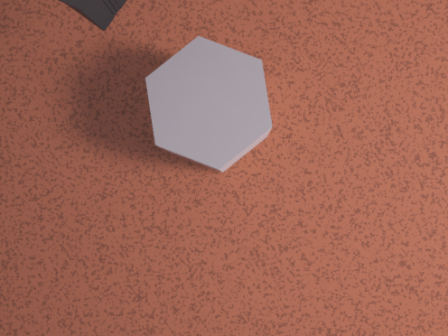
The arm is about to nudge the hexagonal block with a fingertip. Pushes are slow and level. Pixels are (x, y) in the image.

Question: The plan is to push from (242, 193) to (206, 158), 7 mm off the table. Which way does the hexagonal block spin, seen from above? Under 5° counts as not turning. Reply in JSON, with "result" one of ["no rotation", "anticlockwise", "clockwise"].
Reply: {"result": "clockwise"}
